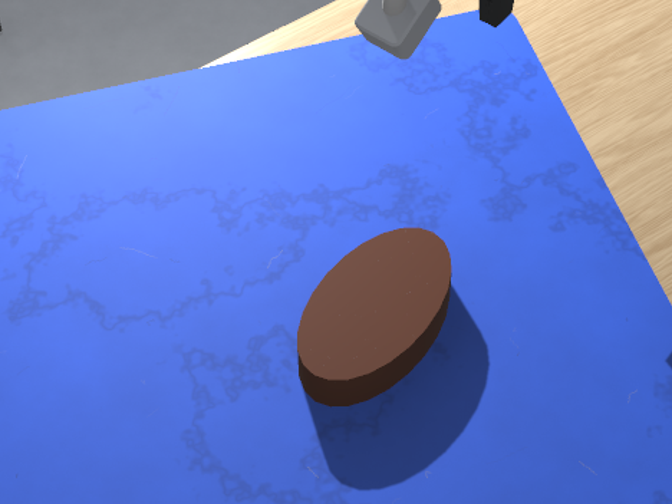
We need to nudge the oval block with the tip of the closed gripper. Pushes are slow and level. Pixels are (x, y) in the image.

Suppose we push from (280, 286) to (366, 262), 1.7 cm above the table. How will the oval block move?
It slides, and turns clockwise by about 15° (seen from above).
